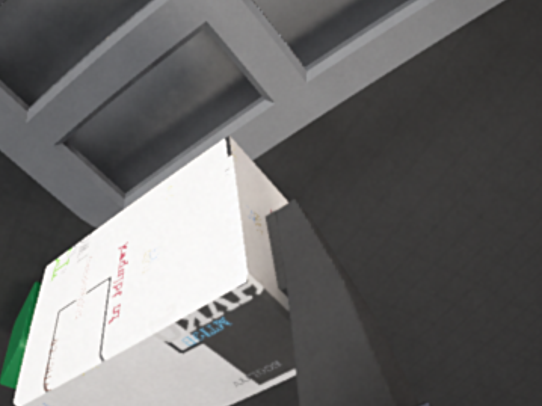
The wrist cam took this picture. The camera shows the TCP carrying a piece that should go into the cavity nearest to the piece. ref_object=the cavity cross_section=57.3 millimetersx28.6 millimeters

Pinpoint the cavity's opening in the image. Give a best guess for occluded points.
(160, 123)

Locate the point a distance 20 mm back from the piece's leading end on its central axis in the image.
(165, 305)

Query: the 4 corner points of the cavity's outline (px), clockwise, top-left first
(61, 146), (205, 30), (265, 102), (124, 202)

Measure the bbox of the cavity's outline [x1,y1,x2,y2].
[61, 30, 265, 202]

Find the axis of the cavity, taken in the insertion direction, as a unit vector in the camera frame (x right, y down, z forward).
[-0.04, -0.65, 0.75]

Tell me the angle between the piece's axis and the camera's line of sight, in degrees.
40.3

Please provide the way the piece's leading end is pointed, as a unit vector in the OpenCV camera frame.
[-0.04, -0.66, 0.75]

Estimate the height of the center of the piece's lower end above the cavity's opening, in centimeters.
5.07

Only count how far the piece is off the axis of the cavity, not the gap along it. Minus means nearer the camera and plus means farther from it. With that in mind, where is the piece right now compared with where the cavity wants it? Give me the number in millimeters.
+2.4 mm

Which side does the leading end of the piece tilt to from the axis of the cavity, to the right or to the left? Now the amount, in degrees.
0.0°

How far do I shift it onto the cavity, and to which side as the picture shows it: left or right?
3.8 mm to the left

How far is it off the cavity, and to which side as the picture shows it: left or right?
3.8 mm to the right
